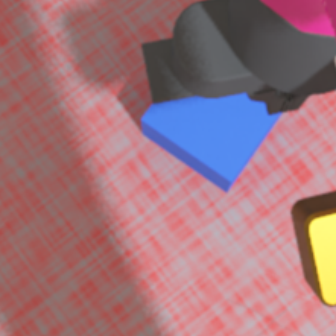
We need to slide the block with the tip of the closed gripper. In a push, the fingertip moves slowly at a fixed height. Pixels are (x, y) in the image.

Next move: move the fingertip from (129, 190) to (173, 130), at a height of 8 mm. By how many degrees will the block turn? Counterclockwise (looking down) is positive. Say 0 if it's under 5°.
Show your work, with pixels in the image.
In the image, it goes mostly up.
The center of mass is at (216, 113). Projected to the push's height, it's at (215, 118).
The push's line passes left of the center of mass.
Pushing up, left of the center of mass, turns it clockwise.
Answer: -23
